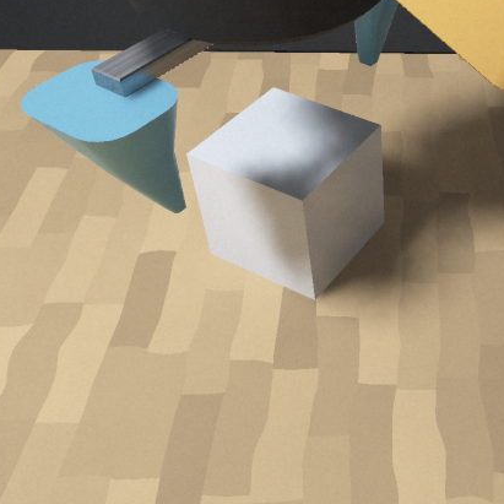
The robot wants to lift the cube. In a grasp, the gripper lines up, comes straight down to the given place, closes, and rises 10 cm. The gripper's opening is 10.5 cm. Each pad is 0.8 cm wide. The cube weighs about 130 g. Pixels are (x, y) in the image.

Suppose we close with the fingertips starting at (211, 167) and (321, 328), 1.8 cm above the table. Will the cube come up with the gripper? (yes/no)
no
